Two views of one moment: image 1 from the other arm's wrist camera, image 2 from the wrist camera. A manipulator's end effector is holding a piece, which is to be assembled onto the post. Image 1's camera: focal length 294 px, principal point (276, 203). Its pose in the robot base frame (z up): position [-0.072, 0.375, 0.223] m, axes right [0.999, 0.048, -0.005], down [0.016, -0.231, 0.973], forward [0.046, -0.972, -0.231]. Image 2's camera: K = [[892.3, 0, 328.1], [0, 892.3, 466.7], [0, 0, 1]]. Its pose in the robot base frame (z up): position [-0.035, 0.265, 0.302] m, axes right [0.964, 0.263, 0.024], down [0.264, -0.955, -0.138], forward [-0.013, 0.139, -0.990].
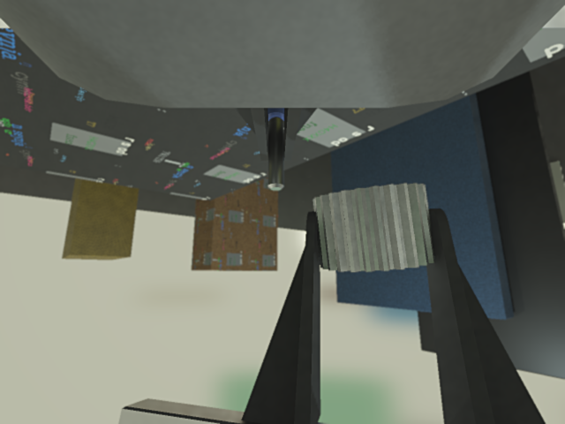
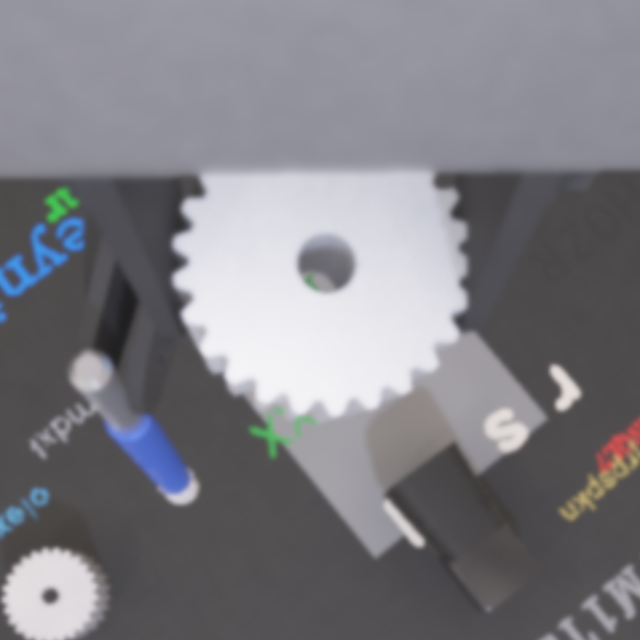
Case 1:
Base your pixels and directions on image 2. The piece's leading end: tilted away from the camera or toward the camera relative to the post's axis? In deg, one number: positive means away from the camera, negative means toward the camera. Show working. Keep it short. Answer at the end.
Leading end at (311, 297)
10 mm back along its center line: (318, 281)
If it were straight, that would be at (313, 262)
The difference has a component of 18.4 px toward the camera
At about 8.94 px/mm, that's 18.4 / 8.94 = 2.1 mm
Its rear end leans asin(2.1 / 10) = 12° that way, so its leading end points away from the camera
Answer: 12
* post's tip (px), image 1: (275, 188)
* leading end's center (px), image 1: (366, 193)
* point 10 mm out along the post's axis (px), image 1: (275, 219)
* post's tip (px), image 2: (88, 368)
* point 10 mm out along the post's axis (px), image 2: (67, 341)
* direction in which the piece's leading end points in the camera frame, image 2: [-0.09, -0.02, 1.00]
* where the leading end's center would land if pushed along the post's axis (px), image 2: (310, 314)
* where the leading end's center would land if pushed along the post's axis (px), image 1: (364, 174)
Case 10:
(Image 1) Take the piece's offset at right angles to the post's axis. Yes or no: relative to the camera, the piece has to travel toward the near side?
No
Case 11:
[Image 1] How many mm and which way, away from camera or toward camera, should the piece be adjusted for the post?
9.1 mm away from the camera.
